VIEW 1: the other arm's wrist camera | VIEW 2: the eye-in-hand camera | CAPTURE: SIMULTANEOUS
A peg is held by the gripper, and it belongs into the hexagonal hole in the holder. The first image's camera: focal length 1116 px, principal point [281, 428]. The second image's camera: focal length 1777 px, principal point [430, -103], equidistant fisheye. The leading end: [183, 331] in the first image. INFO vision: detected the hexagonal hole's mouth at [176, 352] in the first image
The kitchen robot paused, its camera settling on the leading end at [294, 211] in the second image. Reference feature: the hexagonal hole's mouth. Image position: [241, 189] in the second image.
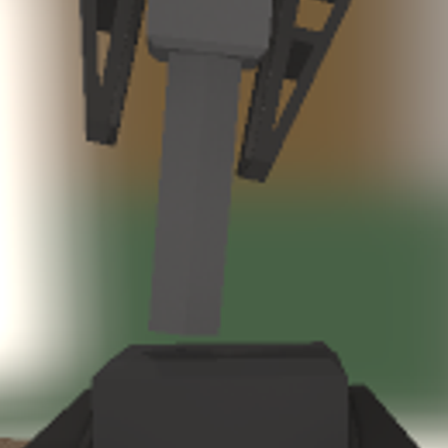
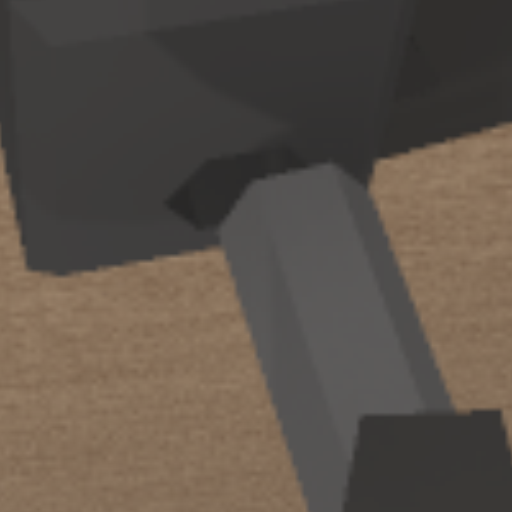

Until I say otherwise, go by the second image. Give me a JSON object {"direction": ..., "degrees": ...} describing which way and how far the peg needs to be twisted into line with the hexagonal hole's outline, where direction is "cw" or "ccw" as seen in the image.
{"direction": "cw", "degrees": 5}

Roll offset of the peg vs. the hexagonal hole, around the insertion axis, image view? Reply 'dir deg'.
ccw 5

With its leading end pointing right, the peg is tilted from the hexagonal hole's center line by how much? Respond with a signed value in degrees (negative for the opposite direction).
-1

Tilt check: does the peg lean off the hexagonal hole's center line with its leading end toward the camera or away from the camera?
Away

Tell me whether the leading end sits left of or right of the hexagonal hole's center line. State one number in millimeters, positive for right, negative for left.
3

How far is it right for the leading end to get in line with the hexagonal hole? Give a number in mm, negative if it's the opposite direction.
-3
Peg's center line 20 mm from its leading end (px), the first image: [197, 158]
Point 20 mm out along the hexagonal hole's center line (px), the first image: [171, 182]
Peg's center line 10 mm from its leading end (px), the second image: [344, 352]
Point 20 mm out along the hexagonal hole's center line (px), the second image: [335, 494]
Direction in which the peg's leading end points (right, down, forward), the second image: [-0.32, -0.69, 0.65]
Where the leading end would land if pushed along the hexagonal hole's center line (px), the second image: [282, 172]
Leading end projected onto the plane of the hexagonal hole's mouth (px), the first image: [184, 354]
